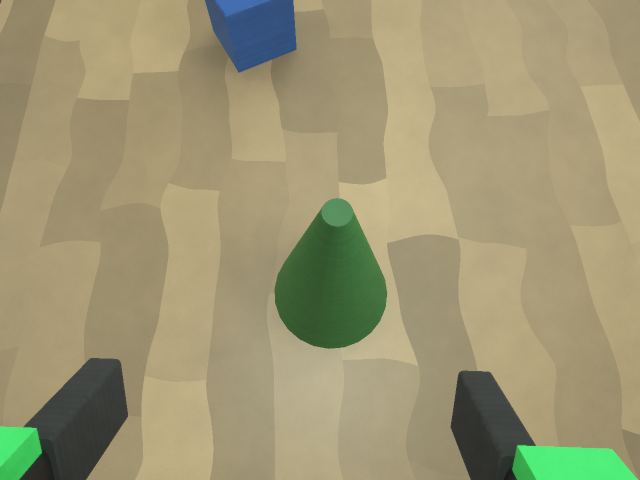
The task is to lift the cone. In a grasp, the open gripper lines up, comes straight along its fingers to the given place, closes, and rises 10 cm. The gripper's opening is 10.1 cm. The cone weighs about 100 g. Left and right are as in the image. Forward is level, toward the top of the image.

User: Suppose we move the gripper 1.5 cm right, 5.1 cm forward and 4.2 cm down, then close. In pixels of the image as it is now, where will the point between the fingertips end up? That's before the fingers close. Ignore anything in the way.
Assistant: (332, 276)

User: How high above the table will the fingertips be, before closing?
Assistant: 4.3 cm

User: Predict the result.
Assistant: It's held firmly, and lifts cleanly.
